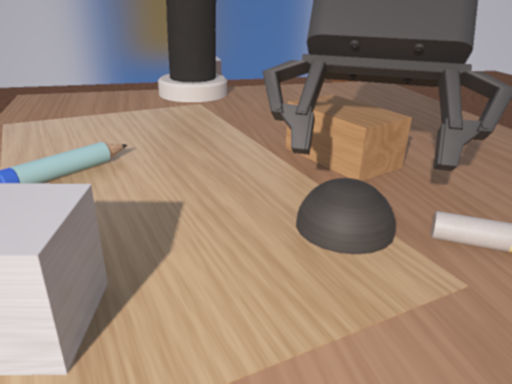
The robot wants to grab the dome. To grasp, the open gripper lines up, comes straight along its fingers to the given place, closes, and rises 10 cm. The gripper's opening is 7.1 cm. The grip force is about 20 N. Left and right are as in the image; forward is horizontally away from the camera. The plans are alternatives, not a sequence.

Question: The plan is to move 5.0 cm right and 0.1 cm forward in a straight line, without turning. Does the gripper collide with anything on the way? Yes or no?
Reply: No

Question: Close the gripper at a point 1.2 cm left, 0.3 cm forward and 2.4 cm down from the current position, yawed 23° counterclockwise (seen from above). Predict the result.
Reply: It slips out of the fingers as they lift.

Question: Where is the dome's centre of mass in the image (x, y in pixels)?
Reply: (346, 210)

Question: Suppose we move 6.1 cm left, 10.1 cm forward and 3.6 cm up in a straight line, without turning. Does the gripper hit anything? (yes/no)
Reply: no

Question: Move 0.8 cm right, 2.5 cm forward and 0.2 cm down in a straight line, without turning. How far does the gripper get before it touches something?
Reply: All the way
